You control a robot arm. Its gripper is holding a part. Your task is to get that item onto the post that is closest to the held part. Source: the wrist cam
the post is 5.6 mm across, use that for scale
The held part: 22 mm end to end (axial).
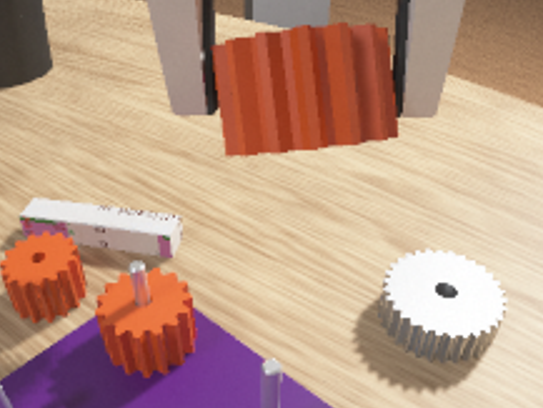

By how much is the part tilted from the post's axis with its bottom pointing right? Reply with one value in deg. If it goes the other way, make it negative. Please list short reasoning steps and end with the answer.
Bottom at [311, 143]
20 mm back along its center line: [300, 48]
If it were straight, that would be at [318, 52]
The difference has a component of 17.4 px left
At about 5.14 px/mm, that's 17.4 / 5.14 = 3.4 mm
Its rear end leans asin(3.4 / 20) = 10° that way, so its bottom points right
So: 10

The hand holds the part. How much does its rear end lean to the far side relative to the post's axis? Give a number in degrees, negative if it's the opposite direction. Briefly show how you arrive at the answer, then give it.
If it were straight, the part would be seen about 61° from end-on
It's seen about 86° from end-on
Its rear end leans 86 - 61 = 25° to the far side, so its bottom points to the near side
So: 25

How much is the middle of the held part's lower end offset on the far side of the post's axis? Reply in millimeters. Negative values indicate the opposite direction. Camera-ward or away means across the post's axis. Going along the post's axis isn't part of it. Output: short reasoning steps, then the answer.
Bottom at [311, 143], post at [271, 365]
Gap along the axis ≈ 68.8 mm
Pushed straight on, it lands at [296, 359]
Its miss has a component of 7.0 px to the far side
Scale that way ≈ 2.73 px/mm
Offset = 7.0 / 2.73 = 2.6 mm
So: 2.6

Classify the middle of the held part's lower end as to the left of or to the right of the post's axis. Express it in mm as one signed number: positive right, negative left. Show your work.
Bottom at [311, 143], post at [271, 365]
Gap along the axis ≈ 68.8 mm
Pushed straight on, it lands at [296, 359]
Its miss has a component of 24.1 px right
Scale that way ≈ 3.52 px/mm
Offset = 24.1 / 3.52 = 6.8 mm
So: 6.8
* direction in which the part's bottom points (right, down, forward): [0.11, 0.94, 0.32]
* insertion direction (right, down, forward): [-0.06, 0.72, 0.69]
